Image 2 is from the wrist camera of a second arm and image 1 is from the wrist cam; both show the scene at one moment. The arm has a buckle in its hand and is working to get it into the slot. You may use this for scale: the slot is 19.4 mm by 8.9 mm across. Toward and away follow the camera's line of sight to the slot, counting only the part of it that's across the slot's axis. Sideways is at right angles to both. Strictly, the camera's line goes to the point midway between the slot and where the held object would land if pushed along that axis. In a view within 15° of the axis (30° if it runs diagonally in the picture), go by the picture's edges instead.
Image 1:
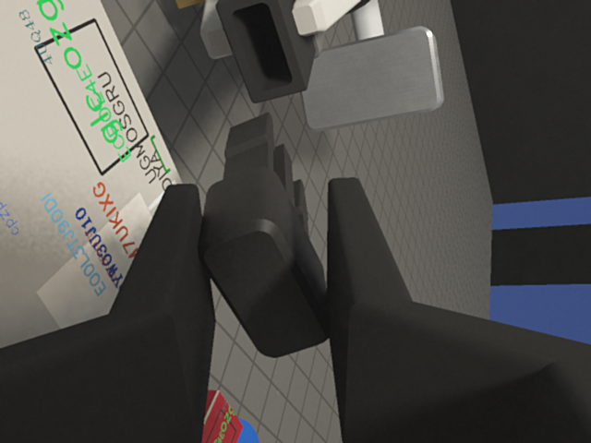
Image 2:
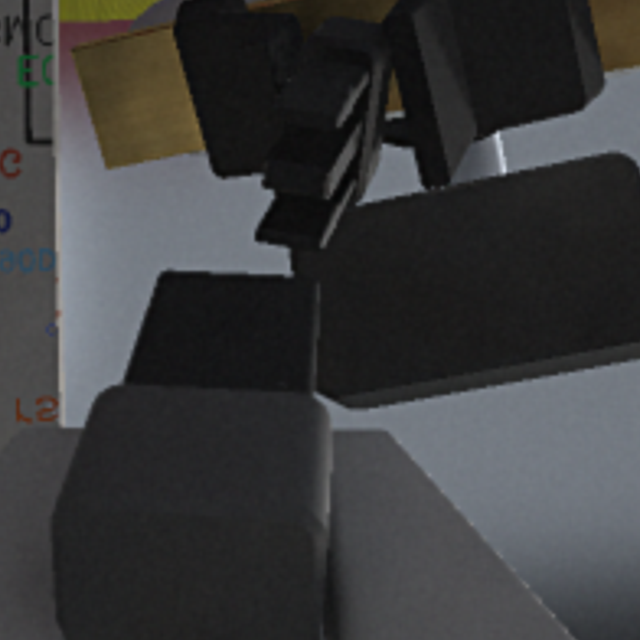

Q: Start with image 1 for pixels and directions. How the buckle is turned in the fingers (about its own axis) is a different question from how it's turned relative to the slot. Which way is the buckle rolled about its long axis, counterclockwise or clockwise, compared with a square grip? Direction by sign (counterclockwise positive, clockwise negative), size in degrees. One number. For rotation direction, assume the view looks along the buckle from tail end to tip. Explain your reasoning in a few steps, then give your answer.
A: Across its tip, its midline runs from (248, 165) to (287, 150)
Square in the fingers, that would run from (246, 158) to (289, 157)
So it's rolled about 21° counterclockwise
=> 21
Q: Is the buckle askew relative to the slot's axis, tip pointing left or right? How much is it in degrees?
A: left, 7°
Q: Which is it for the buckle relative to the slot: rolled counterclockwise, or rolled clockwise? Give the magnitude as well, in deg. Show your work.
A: Across its tip, its midline runs from (248, 165) to (287, 150)
Matched to the slot, that would run from (248, 164) to (288, 152)
So it's rolled about 5° counterclockwise
=> counterclockwise, 5°
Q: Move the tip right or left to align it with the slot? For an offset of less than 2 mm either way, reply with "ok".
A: left
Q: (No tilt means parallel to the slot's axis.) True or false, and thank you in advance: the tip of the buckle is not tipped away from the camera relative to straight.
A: False
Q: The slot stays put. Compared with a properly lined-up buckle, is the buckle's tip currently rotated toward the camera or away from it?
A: The tip is rotated 6° away from the camera.
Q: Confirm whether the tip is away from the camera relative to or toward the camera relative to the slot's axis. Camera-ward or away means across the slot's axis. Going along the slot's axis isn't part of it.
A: away
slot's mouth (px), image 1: (262, 48)
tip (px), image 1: (268, 158)
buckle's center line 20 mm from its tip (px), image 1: (267, 217)
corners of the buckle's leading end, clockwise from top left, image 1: (229, 128), (269, 111), (304, 186), (267, 200)
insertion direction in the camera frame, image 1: [0.11, -0.59, 0.80]
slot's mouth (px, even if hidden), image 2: (236, 397)
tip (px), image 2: (295, 180)
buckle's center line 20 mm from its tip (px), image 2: (326, 132)
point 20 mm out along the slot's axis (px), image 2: (251, 310)
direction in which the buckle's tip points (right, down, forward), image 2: [-0.25, 0.40, -0.88]
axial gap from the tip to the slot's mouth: 35.9 mm
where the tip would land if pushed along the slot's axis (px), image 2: (279, 307)
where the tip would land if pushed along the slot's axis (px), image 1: (290, 81)
